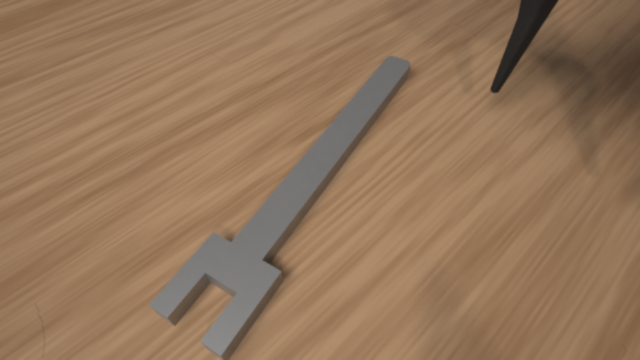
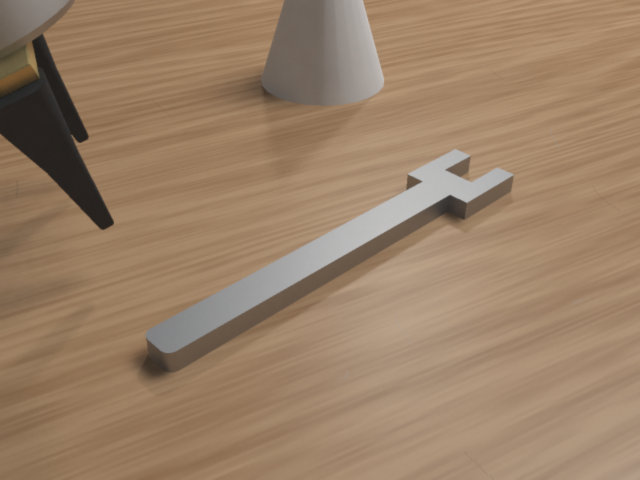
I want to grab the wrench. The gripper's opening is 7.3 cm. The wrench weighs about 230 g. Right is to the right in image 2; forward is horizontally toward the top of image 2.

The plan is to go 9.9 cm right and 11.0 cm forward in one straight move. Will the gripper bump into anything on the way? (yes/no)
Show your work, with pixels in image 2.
Path of the gripper's tip: (94, 179) to (328, 77)
Height above the table: 2.0 cm to 2.0 cm
After 13.0 cm, a finger hits the cone at (285, 57).
Answer: yes
